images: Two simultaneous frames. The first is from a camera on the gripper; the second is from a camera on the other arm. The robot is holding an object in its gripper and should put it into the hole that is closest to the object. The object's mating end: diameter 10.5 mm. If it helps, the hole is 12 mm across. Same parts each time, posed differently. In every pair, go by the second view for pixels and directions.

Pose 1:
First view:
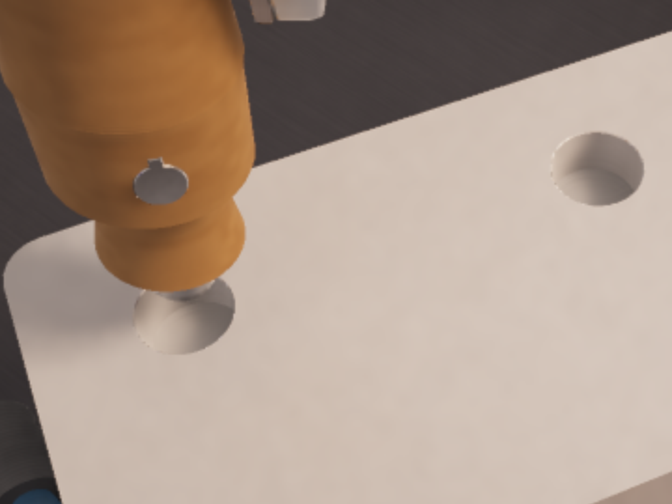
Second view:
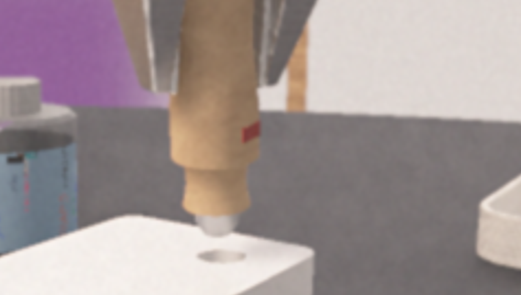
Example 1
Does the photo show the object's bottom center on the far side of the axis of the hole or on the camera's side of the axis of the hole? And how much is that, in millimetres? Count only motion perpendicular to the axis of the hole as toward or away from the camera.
1 mm to the camera's side

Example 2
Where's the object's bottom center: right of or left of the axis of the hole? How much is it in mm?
1 mm left
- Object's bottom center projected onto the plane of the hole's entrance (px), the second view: x=217, y=257

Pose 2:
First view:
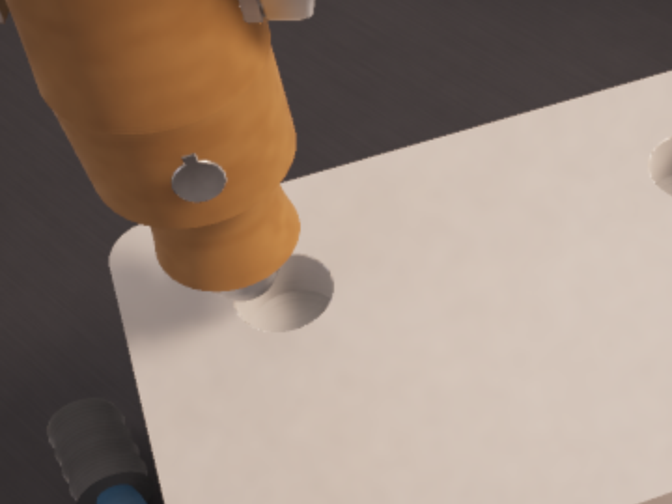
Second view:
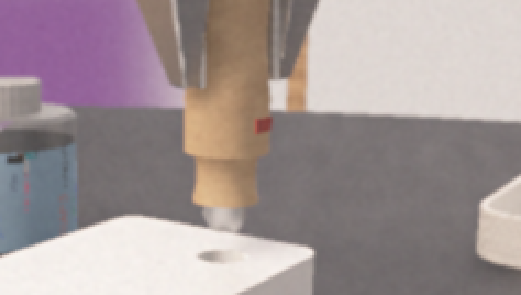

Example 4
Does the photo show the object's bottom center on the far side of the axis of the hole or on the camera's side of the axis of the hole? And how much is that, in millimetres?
4 mm to the far side

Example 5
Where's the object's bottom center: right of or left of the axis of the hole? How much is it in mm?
1 mm right
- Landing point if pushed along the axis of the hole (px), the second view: x=224, y=251

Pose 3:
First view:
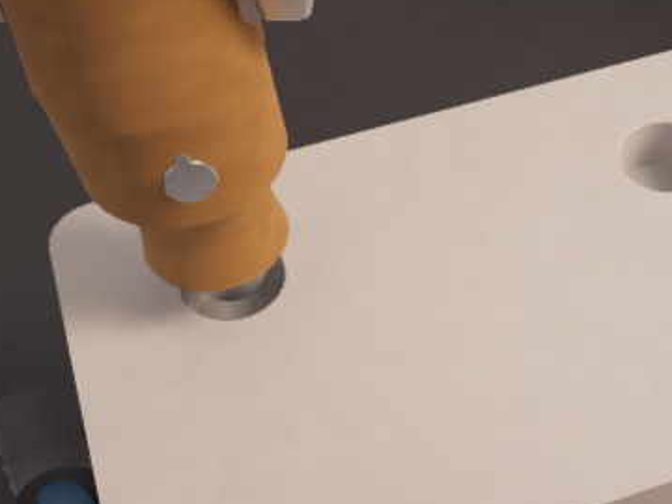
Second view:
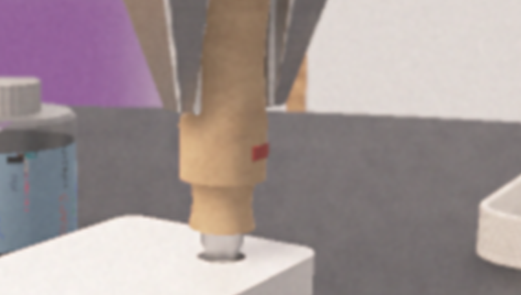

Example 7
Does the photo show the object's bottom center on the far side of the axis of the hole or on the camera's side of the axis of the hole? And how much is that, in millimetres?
0 mm

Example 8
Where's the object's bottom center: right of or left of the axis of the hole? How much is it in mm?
0 mm
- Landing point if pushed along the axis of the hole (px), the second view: x=221, y=256

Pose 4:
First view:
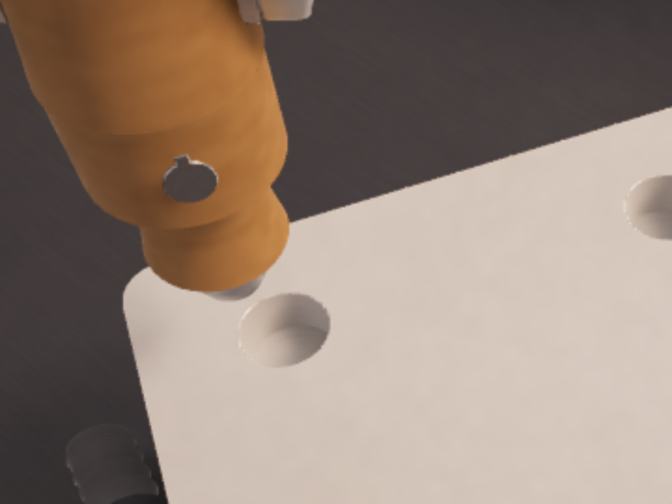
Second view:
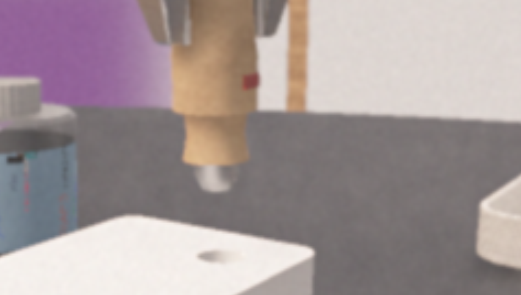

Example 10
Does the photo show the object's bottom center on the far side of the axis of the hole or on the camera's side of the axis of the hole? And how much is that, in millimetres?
5 mm to the far side

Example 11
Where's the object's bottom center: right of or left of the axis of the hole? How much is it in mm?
1 mm left
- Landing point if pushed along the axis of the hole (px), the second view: x=215, y=250
